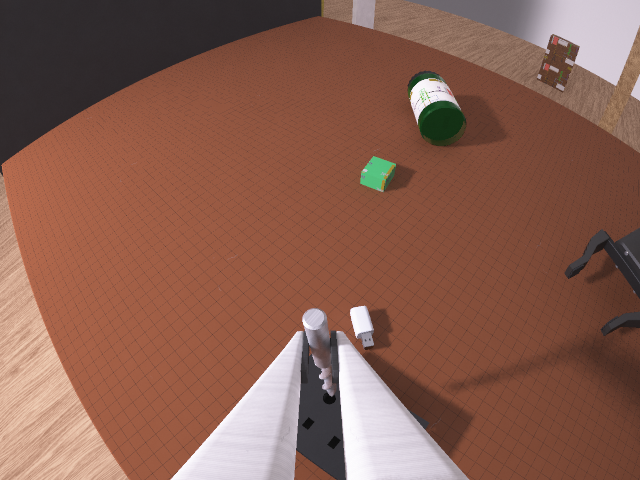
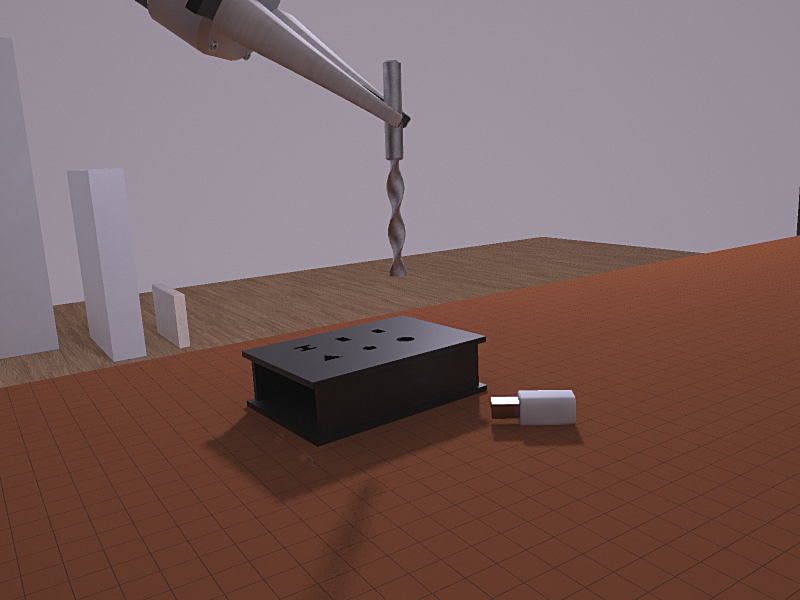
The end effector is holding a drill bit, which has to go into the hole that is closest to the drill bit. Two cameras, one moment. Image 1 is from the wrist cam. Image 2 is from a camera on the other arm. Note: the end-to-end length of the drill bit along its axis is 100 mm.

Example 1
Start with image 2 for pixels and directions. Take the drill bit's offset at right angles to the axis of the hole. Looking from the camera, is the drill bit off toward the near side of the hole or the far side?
Far side
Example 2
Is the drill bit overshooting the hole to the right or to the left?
left
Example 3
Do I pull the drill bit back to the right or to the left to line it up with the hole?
right
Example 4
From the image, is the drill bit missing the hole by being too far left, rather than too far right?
Yes
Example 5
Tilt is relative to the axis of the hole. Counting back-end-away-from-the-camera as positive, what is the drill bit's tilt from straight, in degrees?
5 degrees
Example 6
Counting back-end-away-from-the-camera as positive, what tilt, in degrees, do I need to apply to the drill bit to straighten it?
-5 degrees
